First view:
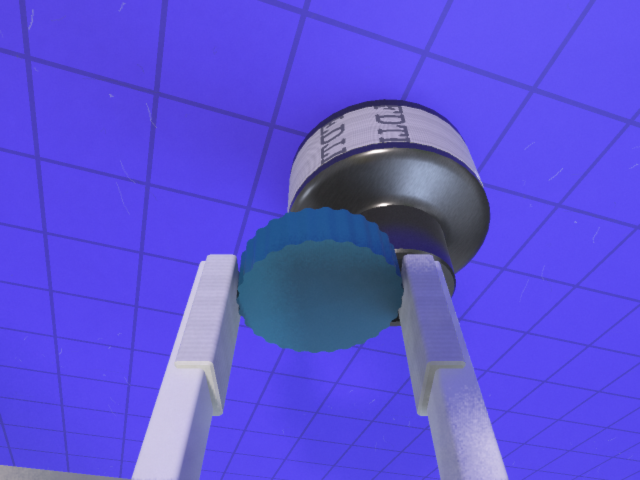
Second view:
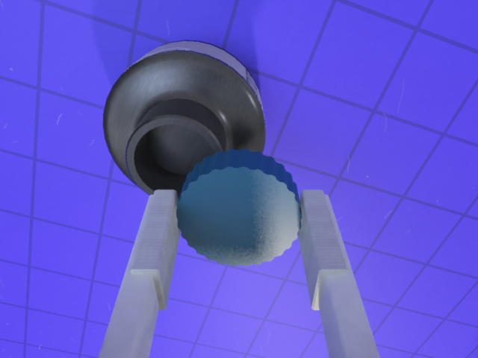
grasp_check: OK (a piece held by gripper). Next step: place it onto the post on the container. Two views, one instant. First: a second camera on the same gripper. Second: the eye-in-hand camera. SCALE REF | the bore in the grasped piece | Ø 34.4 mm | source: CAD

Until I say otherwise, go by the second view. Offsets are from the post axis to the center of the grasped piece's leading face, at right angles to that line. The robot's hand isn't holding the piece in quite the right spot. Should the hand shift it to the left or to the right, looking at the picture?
It should shift it to the left.
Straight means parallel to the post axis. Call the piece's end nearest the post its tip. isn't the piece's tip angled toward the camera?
yes
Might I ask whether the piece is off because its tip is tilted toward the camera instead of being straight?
Yes
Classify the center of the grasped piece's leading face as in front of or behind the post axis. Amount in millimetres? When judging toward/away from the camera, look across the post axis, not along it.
Behind, 8.7 mm
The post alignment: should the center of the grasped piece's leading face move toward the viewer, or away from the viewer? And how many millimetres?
Toward, 8.7 mm
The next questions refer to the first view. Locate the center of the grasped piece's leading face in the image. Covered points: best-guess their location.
(318, 269)
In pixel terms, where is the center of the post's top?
(396, 292)
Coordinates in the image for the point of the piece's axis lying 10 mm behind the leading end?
(320, 298)
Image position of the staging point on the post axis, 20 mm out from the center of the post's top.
(405, 354)
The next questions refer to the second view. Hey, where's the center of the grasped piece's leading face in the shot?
(239, 200)
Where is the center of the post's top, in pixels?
(175, 163)
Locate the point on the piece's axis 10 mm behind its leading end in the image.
(238, 218)
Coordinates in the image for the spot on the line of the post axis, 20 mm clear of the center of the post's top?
(163, 194)
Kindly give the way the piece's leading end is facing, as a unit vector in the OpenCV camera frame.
[0.05, -0.53, 0.85]
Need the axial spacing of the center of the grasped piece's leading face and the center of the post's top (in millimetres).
3.0 mm
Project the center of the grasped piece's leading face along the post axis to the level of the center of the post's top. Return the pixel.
(239, 196)
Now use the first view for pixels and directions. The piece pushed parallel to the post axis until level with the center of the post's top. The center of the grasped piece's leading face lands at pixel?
(318, 260)
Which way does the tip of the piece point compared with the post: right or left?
Left
